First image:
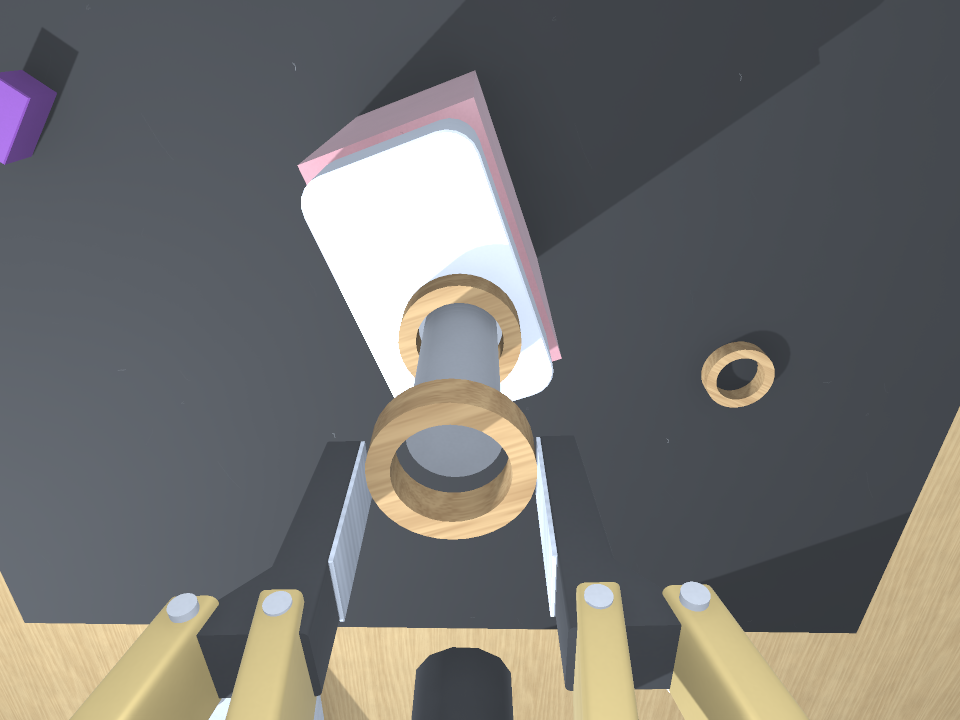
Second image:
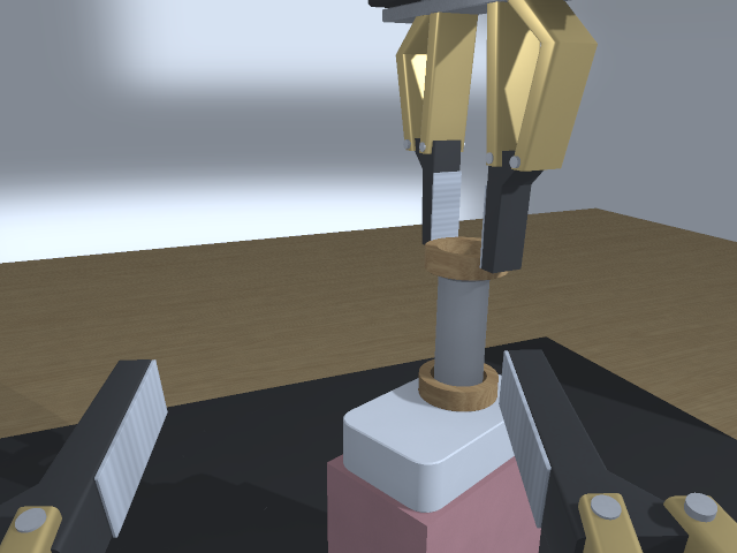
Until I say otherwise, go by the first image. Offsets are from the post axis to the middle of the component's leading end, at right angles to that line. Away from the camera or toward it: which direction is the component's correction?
Toward the camera.

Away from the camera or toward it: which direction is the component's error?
Away from the camera.
